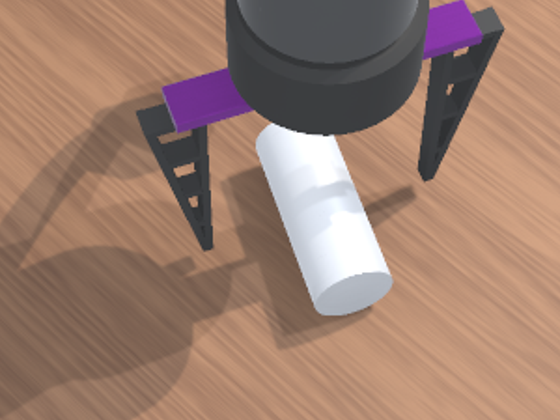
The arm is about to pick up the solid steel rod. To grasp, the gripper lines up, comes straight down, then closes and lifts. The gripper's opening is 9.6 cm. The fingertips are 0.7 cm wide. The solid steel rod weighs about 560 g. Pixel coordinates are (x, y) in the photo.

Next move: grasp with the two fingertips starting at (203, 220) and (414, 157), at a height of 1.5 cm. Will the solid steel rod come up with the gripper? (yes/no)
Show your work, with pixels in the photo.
Way in: clear.
The fingers overlap it by 1.9 cm from their tips.
Width at the pads: 3.3 cm
Once gripped, the pads press on it head-on.
Weight: about 560 g
Center of mass: (321, 211), 1.3 cm horizontally from the middle of where it's gripped
The pads can hold that.
Answer: yes
